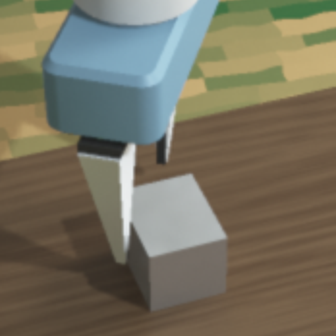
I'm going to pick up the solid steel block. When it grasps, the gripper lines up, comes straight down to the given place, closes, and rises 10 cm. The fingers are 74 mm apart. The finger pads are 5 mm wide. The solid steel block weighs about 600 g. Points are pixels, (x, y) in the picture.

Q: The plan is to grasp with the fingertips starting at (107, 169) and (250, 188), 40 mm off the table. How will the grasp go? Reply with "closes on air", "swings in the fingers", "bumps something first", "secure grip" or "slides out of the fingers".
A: closes on air
